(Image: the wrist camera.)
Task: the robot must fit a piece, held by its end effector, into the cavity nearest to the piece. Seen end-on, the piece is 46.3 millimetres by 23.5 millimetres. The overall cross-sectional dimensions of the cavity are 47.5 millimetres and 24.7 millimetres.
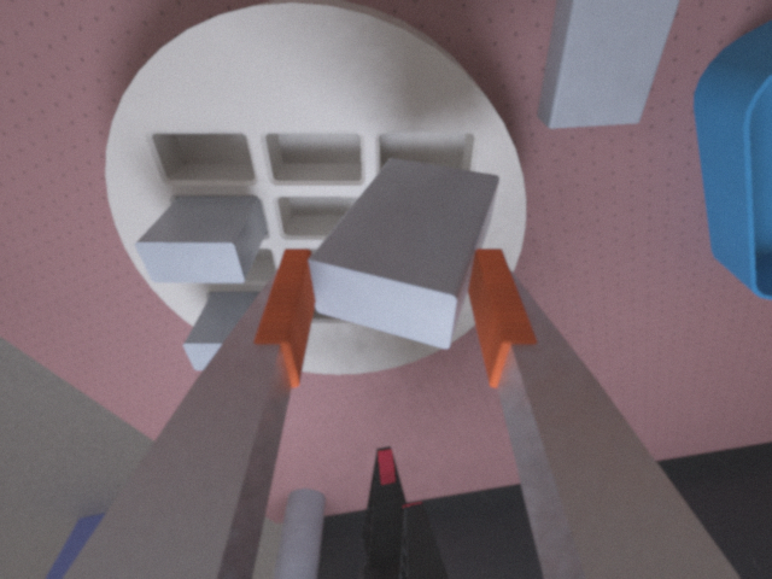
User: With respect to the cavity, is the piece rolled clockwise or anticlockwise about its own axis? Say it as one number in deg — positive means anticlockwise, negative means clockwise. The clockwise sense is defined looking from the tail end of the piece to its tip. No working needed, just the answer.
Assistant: 0
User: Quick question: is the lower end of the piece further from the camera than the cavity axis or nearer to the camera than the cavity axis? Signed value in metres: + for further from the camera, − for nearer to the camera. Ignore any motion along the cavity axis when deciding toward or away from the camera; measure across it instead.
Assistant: -0.0015
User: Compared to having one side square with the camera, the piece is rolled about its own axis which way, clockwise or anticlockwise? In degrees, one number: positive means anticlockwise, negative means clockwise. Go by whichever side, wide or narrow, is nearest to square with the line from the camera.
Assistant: 21
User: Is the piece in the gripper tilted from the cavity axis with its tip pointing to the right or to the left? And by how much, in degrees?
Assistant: Right, 21°
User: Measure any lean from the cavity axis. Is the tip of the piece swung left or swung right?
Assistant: It's swung right.
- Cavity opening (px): [425, 159]
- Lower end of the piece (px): [439, 192]
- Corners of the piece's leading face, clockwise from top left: [388, 157], [500, 175], [490, 225], [389, 206]
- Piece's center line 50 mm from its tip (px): [400, 264]
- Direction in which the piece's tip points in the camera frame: [0.36, -0.66, 0.66]
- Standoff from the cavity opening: 0.0423 m
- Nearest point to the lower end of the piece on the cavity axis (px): [433, 197]
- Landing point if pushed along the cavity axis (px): [431, 155]
